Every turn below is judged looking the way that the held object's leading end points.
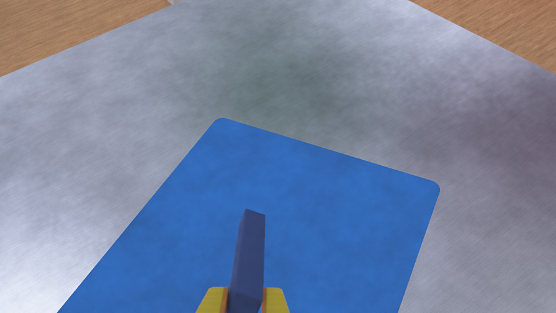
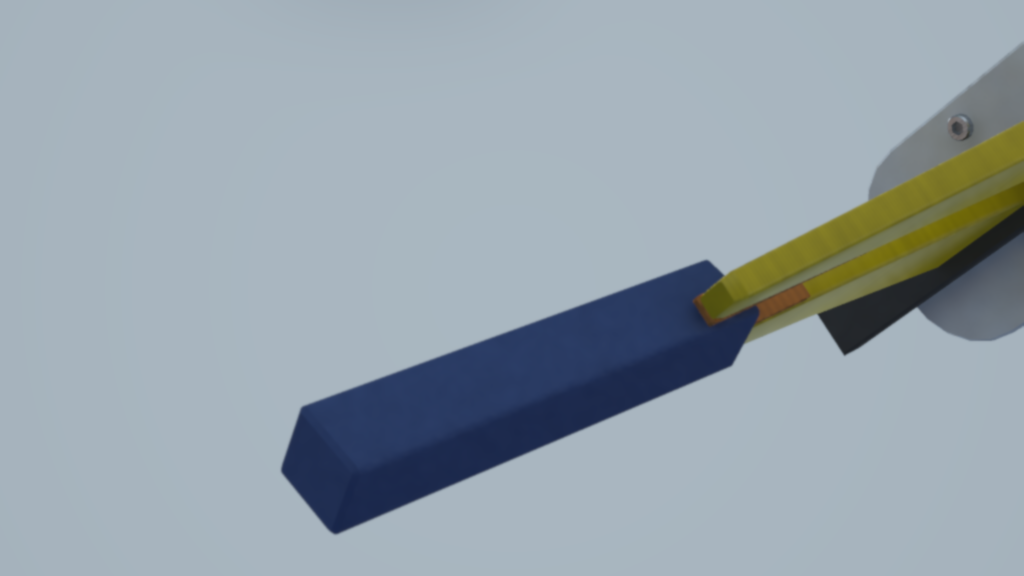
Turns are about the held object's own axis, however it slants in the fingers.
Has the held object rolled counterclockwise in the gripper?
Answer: No

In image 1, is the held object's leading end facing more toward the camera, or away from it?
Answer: Away
